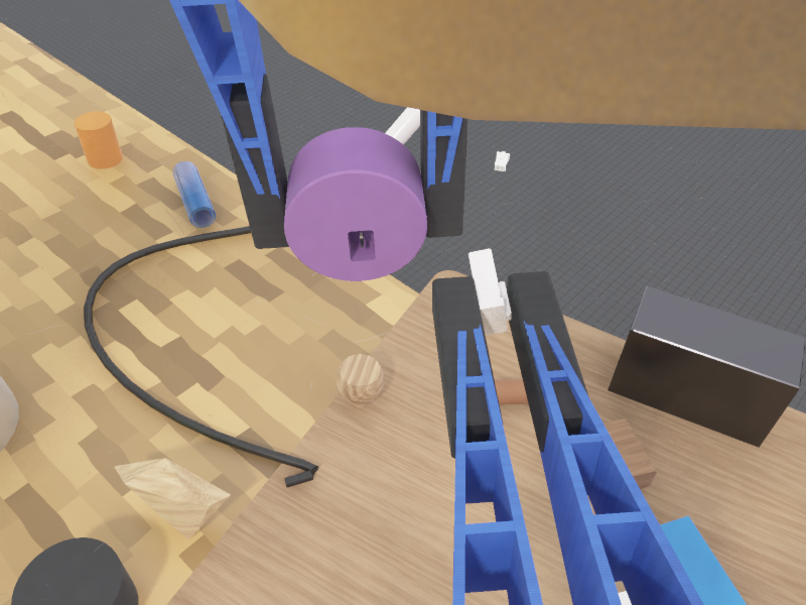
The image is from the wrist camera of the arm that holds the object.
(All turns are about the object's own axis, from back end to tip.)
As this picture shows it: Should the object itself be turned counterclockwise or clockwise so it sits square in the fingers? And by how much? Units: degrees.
10 deg clockwise
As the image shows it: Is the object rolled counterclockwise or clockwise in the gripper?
Counterclockwise
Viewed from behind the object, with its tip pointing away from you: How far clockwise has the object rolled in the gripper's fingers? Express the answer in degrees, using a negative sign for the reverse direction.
-10
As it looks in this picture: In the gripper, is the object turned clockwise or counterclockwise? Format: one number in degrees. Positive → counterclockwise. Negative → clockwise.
10
